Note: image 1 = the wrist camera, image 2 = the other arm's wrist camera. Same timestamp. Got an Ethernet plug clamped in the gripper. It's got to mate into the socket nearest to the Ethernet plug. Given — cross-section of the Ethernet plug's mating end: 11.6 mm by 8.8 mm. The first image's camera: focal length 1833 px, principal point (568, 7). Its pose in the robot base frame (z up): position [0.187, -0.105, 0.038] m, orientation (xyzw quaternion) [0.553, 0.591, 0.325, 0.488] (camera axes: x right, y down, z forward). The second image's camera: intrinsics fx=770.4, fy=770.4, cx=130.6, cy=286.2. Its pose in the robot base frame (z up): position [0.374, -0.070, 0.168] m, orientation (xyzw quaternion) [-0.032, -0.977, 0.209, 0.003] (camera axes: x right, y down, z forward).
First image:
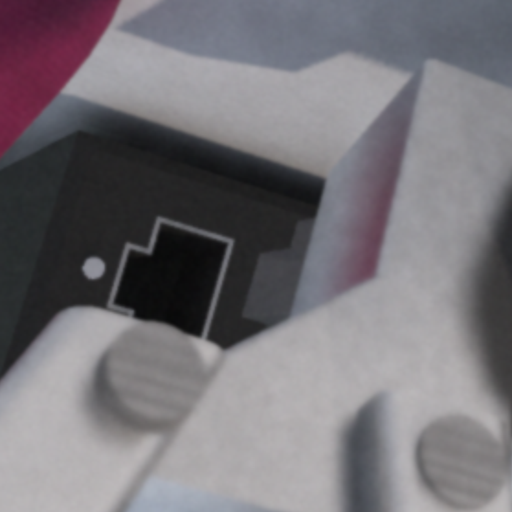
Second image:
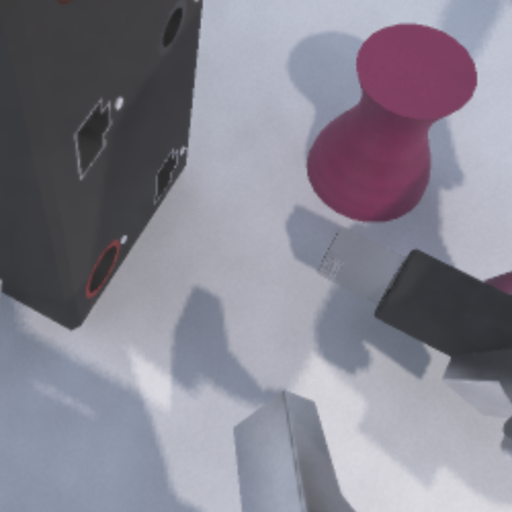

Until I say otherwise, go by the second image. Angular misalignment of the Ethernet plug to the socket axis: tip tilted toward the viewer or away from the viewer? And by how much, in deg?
0°
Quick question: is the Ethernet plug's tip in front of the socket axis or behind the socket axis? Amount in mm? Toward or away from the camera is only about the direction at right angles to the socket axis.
In front, 2.5 mm
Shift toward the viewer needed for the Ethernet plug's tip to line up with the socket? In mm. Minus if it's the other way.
-2.5
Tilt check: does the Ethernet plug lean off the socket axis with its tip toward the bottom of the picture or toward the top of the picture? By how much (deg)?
Up, 1°
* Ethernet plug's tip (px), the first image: (314, 305)
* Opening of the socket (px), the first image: (177, 292)
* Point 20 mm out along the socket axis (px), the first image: (241, 282)
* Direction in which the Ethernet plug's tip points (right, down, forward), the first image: [-0.49, 0.17, 0.86]
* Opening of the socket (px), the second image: (163, 177)
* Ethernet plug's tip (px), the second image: (328, 250)
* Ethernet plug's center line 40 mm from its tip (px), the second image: (505, 340)
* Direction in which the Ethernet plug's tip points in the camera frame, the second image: [-0.85, -0.47, 0.22]
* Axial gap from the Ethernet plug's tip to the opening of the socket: 40.7 mm
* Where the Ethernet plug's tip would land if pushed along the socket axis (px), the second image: (164, 169)
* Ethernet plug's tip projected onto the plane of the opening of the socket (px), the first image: (167, 322)
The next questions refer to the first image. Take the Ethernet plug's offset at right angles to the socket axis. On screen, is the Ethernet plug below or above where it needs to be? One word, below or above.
below
